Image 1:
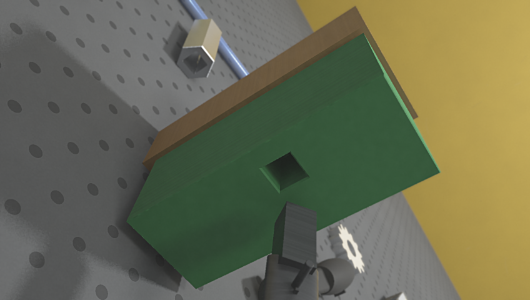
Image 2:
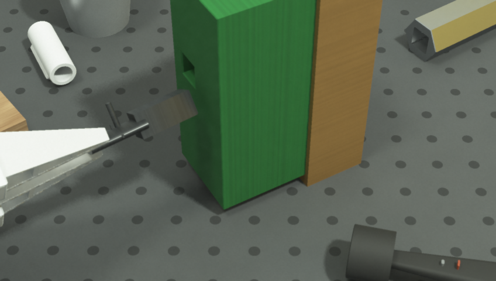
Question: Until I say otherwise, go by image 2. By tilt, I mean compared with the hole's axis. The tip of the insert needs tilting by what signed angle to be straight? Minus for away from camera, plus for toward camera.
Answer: -1.8°

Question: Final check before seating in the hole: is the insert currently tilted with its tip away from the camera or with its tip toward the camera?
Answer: It is tilted with its tip 1.8° toward the camera.

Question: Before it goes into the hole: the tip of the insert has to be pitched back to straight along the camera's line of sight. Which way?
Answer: Away from the lens

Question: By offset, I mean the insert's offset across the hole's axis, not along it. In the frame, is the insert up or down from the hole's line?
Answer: It's down from the line in the frame.

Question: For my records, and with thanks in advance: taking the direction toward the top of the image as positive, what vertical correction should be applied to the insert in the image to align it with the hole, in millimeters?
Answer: +10 mm

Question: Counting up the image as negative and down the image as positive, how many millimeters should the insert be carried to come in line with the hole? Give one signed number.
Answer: -10 mm

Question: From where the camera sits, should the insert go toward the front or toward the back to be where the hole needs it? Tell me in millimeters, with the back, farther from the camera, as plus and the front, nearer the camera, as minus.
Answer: +6 mm

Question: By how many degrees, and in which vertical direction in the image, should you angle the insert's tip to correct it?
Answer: 4.0° down
